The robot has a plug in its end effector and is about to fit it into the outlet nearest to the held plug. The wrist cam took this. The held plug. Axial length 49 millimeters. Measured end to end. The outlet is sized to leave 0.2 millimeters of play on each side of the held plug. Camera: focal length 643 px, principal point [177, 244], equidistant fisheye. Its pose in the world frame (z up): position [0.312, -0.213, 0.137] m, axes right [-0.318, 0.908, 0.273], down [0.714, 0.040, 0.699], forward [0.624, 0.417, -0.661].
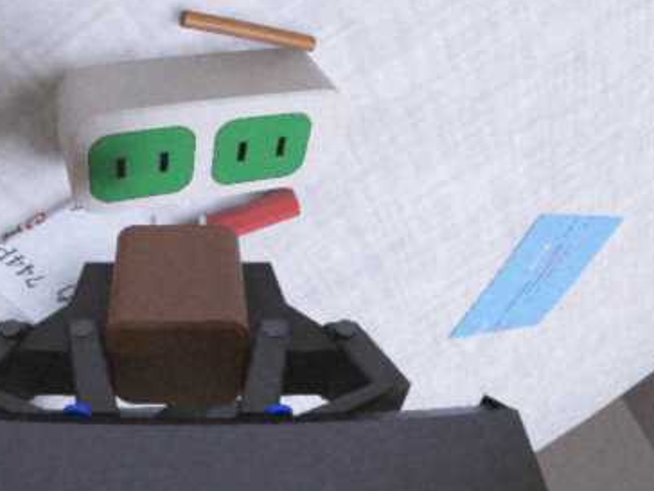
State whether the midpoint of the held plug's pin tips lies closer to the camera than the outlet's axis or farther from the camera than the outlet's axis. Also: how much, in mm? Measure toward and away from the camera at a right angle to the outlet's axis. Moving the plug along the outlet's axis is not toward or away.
3.1 mm farther

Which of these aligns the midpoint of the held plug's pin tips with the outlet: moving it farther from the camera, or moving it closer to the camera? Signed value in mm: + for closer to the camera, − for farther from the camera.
+3.1

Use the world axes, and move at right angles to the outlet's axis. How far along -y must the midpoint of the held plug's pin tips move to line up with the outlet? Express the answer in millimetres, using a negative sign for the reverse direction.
+4.3

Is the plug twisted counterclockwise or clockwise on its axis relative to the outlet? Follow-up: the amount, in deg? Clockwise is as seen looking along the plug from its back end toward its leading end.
1.9° counterclockwise

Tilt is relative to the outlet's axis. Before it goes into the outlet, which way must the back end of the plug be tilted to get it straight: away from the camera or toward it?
The back end must be tilted 11.0° away from the camera.

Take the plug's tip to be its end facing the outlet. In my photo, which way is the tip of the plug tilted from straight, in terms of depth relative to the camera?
Away from the camera

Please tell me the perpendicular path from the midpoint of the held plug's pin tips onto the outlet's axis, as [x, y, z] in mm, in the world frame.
[-0.9, -4.3, 0.0]

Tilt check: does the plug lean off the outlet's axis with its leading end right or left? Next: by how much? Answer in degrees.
13.4° right

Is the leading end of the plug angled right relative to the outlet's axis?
yes

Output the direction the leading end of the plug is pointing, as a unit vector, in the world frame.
[0.02, 0.30, -0.95]

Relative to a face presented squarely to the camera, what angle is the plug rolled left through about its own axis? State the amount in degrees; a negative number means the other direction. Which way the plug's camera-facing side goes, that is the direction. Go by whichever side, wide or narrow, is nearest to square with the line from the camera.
0.0

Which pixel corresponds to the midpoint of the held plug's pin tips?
[177, 224]

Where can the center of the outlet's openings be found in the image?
[142, 165]

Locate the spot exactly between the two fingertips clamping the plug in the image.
[177, 285]

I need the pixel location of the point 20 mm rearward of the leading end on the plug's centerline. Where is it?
[177, 276]

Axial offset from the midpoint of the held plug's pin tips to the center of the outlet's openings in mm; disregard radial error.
23.7 mm

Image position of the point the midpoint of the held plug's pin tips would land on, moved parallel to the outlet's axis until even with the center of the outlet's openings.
[155, 169]

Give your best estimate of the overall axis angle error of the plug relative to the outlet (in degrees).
17.3
